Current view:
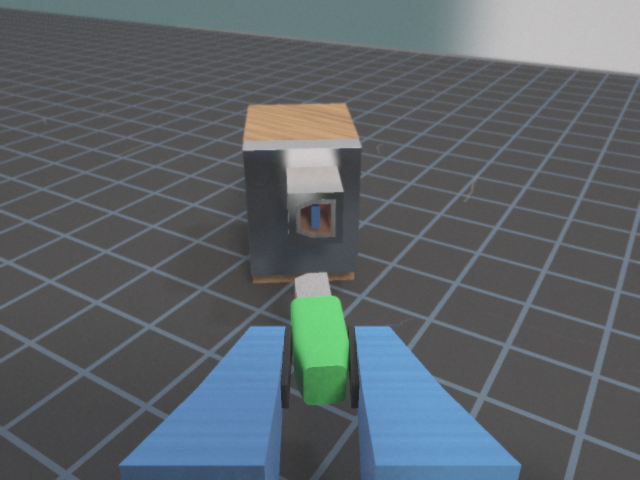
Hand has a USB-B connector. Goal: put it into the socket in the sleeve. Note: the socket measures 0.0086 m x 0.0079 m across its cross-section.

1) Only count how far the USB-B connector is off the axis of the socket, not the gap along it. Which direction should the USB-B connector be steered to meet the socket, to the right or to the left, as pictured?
It should be steered to the right.

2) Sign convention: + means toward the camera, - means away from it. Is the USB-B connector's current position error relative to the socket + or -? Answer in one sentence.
The error is -.
